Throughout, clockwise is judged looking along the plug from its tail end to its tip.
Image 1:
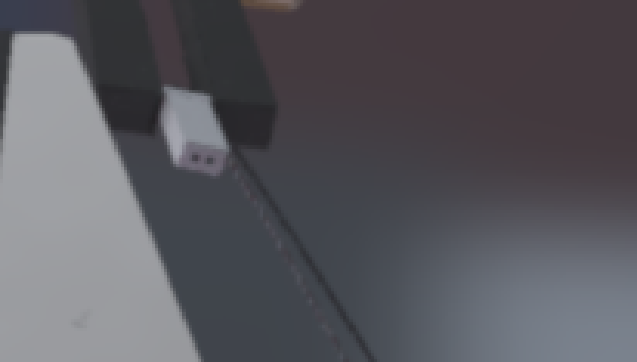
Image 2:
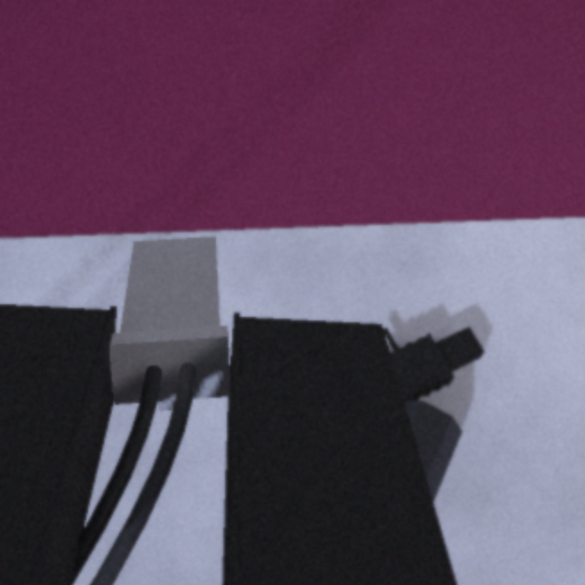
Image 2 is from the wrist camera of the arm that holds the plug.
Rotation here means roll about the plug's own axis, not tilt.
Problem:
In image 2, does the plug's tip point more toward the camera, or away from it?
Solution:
away

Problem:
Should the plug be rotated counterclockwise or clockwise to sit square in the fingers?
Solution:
clockwise
